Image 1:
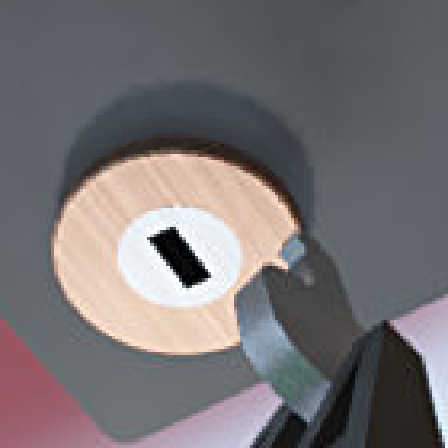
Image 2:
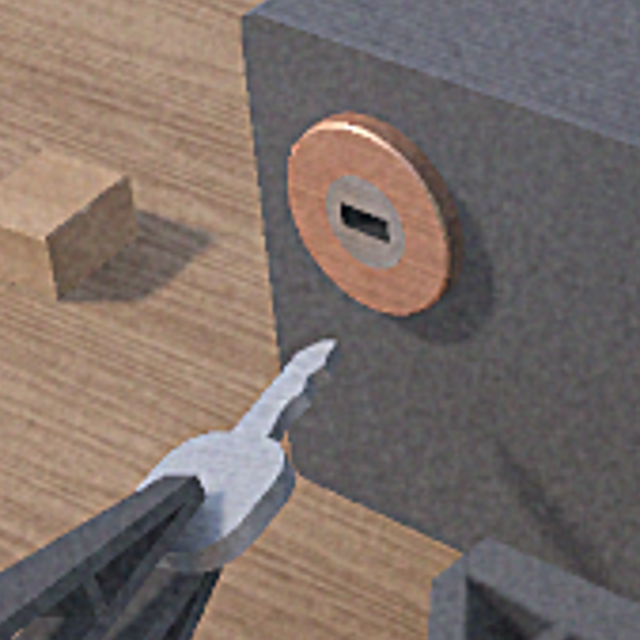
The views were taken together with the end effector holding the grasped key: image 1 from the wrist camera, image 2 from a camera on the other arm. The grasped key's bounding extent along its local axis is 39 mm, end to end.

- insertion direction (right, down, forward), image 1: [-0.16, -0.51, 0.84]
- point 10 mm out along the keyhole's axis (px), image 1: (173, 310)
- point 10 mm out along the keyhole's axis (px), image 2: (315, 260)
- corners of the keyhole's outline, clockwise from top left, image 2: (340, 201), (388, 220), (390, 243), (342, 224)
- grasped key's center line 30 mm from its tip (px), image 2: (200, 507)
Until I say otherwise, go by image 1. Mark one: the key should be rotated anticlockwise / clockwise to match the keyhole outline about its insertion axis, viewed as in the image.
clockwise
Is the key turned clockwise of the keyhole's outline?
No.
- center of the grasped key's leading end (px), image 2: (333, 348)
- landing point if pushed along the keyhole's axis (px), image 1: (299, 201)
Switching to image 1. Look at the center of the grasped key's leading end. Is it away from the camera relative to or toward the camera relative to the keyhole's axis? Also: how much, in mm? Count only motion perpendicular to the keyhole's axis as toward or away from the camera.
toward, 8.3 mm
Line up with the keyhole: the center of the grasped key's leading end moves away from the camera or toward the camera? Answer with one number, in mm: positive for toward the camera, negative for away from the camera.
-8.3
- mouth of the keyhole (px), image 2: (365, 222)
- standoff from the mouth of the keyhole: 8.0 mm
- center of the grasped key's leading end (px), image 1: (298, 241)
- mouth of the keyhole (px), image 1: (180, 257)
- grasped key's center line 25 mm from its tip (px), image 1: (333, 352)
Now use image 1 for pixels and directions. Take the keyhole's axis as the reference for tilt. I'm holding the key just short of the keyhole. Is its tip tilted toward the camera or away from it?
Away from the camera.
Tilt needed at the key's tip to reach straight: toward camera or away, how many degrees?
Toward, 9°
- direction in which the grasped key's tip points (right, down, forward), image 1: [-0.30, -0.37, 0.88]
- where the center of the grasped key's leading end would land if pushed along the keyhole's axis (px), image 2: (372, 318)
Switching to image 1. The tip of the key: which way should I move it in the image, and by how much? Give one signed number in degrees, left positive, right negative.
-7°
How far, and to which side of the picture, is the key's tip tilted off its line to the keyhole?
7° to the left
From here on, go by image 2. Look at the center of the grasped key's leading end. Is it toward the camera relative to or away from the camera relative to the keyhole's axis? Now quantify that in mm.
away, 10.5 mm
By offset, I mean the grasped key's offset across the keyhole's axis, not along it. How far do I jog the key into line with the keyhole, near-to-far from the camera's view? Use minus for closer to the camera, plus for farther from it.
-10.5 mm
